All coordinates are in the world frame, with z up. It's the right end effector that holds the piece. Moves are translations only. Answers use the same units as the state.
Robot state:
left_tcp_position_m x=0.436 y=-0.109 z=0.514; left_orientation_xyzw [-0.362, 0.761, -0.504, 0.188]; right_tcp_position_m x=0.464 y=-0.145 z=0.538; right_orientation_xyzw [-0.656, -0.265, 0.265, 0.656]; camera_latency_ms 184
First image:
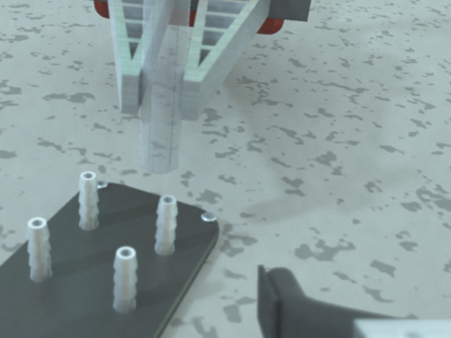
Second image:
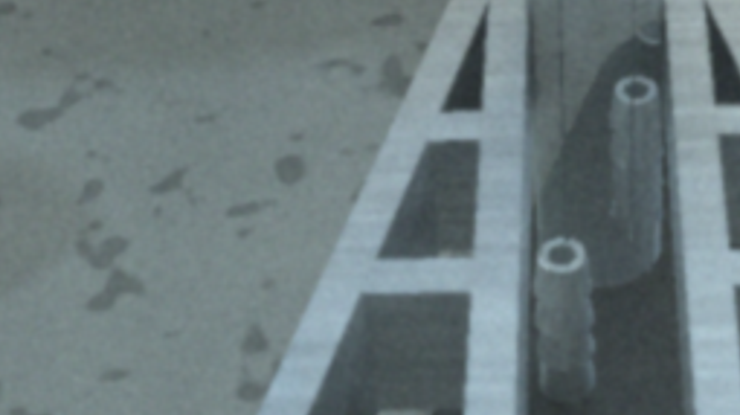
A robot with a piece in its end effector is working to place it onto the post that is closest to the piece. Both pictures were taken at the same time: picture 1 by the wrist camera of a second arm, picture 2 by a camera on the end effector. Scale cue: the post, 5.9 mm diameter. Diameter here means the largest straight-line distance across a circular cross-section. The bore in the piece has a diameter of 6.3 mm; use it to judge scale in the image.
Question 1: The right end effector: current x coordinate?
0.464 m
